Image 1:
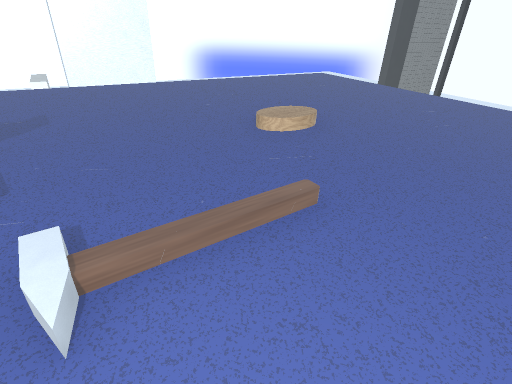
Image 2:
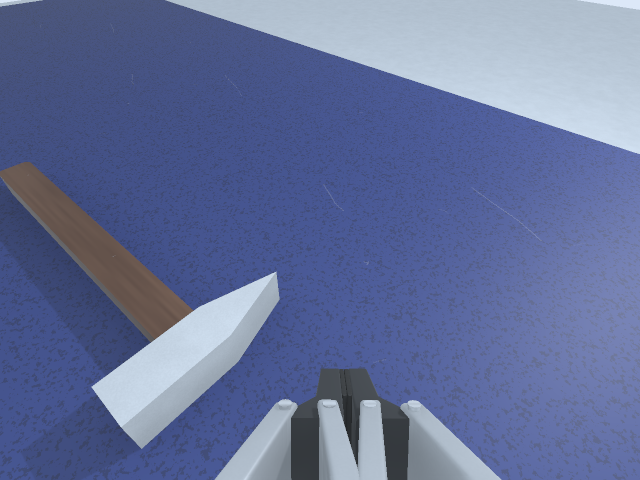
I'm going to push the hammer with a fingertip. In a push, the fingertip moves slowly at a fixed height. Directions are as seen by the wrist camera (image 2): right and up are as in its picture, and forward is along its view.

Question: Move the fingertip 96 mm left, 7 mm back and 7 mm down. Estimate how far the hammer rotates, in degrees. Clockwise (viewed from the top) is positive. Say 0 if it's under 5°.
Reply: 24

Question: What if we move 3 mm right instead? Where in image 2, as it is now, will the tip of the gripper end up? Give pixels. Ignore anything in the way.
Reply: [350, 393]

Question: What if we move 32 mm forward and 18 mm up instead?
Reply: [339, 333]
